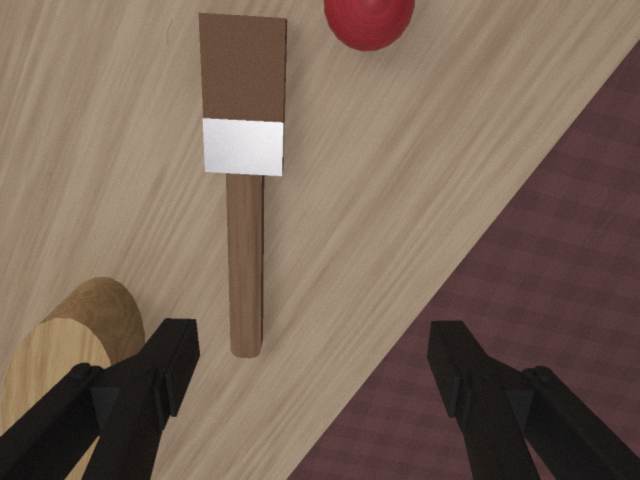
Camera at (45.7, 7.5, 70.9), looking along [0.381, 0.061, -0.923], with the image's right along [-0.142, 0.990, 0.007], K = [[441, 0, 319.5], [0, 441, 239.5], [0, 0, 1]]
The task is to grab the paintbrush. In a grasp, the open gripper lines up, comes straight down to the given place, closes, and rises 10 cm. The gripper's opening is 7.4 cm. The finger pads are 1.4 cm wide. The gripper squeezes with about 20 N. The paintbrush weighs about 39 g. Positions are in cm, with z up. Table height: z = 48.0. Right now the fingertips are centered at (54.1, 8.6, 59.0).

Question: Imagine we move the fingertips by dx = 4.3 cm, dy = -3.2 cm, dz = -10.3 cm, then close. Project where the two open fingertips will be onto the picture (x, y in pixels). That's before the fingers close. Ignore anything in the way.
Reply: (183, 286) and (313, 287)

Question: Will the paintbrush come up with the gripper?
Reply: Yes
